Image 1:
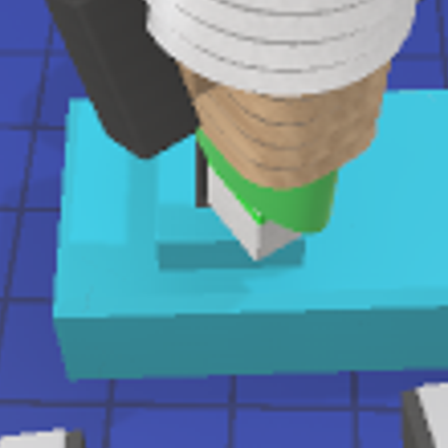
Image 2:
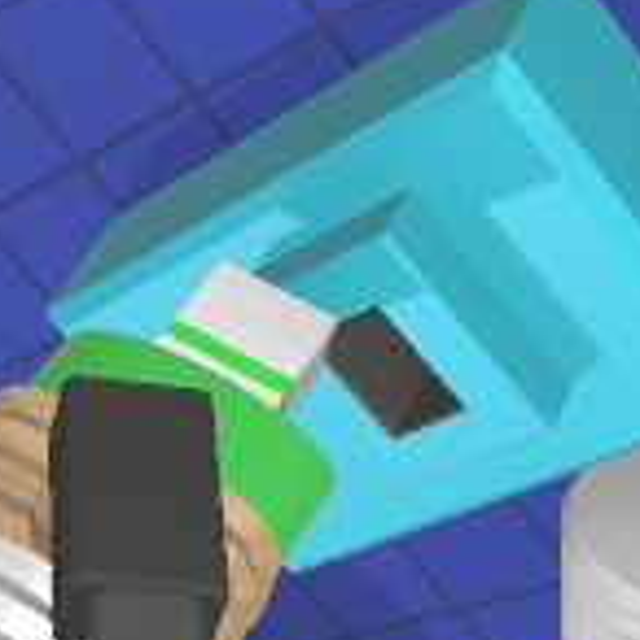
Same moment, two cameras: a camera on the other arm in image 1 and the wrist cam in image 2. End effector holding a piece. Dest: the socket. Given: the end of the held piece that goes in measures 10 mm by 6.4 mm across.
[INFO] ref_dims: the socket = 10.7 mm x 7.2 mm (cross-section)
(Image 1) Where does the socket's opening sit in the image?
[228, 169]
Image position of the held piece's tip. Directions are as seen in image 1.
[253, 220]
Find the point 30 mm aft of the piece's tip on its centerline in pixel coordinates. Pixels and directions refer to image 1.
[268, 45]
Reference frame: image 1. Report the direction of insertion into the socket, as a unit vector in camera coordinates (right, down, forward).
[0.01, 0.59, 0.81]
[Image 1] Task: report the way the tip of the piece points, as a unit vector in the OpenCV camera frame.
[-0.04, 0.53, 0.84]
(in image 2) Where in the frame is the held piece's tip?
[272, 317]
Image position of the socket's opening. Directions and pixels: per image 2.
[385, 374]
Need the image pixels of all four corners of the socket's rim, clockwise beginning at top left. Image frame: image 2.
[309, 341], [375, 309], [461, 408], [394, 436]
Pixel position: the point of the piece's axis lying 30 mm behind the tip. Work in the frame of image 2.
[72, 578]
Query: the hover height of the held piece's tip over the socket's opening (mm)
2.2 mm
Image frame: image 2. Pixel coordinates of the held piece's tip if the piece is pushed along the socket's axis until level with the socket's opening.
[282, 299]
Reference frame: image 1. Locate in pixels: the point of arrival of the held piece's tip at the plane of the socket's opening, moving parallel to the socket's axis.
[254, 231]
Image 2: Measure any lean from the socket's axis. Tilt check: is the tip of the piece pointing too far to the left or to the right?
right
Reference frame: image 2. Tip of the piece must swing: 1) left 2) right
1
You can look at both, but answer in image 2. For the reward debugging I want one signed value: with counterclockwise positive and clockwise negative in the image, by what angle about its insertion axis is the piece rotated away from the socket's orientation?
33.4°
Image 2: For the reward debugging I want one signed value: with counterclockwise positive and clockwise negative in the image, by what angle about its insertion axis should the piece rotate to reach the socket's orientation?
-33.4°
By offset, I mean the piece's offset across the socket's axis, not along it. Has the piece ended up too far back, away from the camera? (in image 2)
No
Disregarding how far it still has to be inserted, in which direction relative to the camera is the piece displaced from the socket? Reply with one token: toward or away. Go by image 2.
toward
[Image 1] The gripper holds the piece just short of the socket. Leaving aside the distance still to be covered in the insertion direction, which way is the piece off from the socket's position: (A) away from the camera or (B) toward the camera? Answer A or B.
B
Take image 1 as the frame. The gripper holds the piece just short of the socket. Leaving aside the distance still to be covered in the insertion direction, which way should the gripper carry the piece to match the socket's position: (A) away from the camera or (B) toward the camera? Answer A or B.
A
